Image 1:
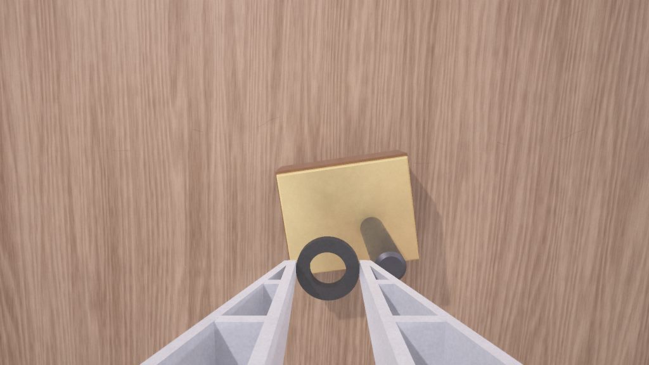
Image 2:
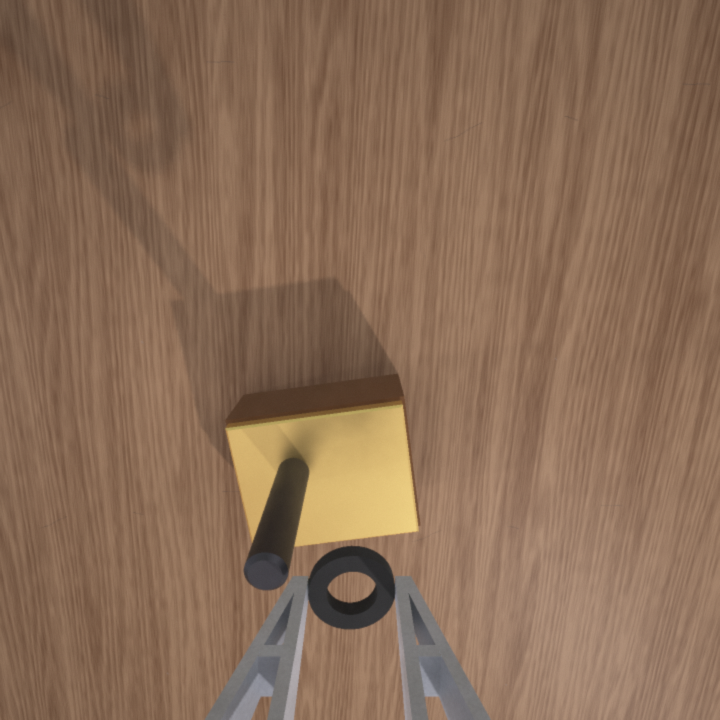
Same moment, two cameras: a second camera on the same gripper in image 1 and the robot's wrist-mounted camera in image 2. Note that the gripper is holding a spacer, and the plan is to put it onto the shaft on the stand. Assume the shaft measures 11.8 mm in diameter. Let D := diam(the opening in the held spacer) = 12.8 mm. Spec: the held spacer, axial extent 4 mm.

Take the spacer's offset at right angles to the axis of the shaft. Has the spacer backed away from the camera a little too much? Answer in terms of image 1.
No
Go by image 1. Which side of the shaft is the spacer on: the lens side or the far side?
the lens side
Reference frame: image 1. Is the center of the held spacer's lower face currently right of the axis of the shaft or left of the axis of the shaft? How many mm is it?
left, 21.4 mm
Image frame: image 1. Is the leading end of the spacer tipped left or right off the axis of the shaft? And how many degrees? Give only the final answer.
right, 3°
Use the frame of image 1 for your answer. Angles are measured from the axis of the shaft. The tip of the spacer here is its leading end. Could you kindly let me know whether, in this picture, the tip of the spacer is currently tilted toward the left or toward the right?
The tip is tilted toward the right.
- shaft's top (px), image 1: (390, 268)
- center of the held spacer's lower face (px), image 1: (328, 266)
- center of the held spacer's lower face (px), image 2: (351, 581)
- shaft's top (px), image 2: (265, 575)
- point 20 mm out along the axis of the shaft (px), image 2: (247, 638)
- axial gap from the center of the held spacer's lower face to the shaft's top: 0.8 mm
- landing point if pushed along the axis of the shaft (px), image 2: (351, 579)
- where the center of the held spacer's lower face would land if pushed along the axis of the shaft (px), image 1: (328, 265)
